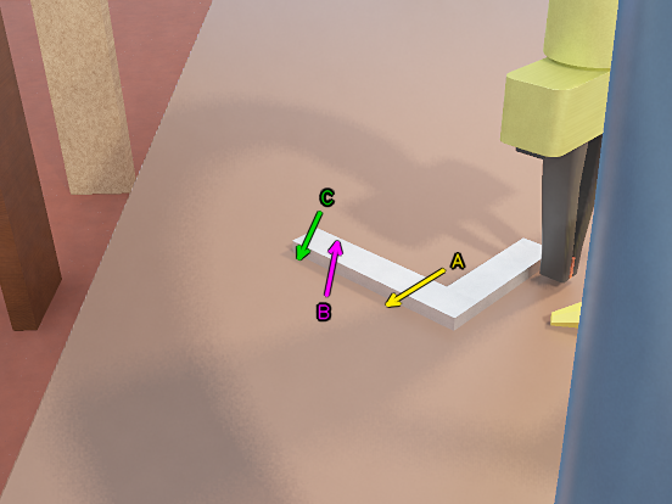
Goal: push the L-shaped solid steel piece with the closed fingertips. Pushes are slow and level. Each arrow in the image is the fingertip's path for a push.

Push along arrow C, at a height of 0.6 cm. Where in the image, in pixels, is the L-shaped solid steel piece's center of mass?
(426, 274)

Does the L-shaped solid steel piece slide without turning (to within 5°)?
No.
